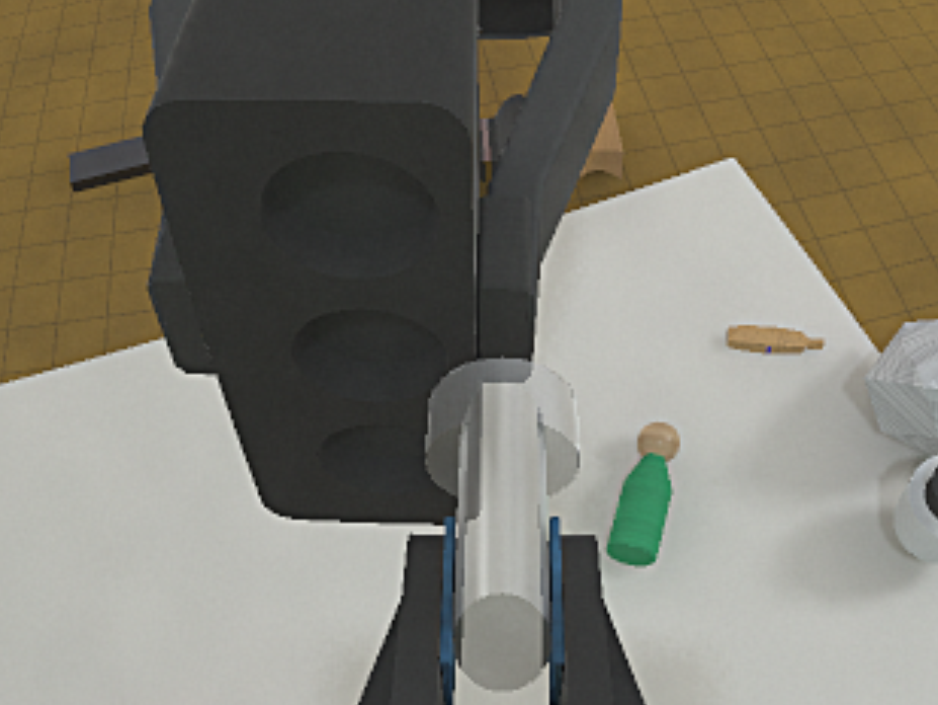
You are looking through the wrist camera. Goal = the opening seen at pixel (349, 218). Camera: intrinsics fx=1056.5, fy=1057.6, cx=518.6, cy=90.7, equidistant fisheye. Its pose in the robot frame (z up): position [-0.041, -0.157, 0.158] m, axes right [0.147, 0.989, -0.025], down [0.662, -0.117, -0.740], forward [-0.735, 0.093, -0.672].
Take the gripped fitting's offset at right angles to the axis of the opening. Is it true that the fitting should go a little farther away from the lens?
No
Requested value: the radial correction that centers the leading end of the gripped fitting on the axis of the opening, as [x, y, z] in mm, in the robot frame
[-4.2, -19.1, 28.3]
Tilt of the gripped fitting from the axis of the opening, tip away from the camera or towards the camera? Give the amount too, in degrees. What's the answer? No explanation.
away, 4.5°
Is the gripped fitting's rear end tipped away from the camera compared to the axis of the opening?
no
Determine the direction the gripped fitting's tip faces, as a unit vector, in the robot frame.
[-0.98, 0.14, -0.13]
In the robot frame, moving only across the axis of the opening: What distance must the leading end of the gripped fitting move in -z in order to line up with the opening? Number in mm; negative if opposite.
-28.3
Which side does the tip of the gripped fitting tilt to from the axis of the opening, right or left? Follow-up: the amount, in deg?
right, 0.6°
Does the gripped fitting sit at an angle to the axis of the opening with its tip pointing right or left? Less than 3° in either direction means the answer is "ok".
ok
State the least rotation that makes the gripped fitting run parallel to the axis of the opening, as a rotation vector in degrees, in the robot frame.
[1, 5, 0]
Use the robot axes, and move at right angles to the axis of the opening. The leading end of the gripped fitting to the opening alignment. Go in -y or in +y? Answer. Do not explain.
-y
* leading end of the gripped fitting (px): x=503, y=403
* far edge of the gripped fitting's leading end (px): x=497, y=443
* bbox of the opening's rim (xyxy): [259, 152, 439, 278]
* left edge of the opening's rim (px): x=259, y=211
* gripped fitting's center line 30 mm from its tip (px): x=502, y=583
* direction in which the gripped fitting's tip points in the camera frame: [-0.01, -0.57, 0.82]
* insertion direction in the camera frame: [-0.01, -0.63, 0.78]
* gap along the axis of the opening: 10.4 mm
